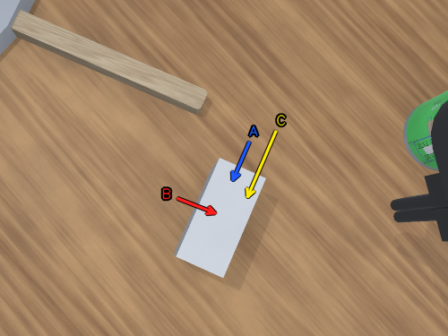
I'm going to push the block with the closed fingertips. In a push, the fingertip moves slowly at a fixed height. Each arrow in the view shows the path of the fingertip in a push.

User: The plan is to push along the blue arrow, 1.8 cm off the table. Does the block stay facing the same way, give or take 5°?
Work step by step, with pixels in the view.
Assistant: The push goes from [249, 142] to [232, 179].
In the view, it goes mostly down.
The center of mass is at [216, 218].
The push's line passes through the center of mass.
Pushing down, through the center of mass, slides it with almost no turn.
Answer: Yes
